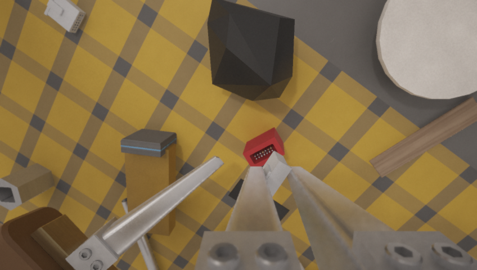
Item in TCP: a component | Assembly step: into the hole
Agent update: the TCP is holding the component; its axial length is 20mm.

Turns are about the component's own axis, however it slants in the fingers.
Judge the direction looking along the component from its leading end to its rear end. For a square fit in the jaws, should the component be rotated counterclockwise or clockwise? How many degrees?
32° clockwise

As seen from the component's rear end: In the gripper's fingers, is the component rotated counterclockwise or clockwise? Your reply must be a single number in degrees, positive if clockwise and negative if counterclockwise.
32

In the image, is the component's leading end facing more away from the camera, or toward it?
away

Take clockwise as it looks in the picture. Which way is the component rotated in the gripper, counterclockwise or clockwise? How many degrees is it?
32° clockwise

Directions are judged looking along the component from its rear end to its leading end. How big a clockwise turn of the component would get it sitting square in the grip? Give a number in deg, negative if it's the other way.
-32
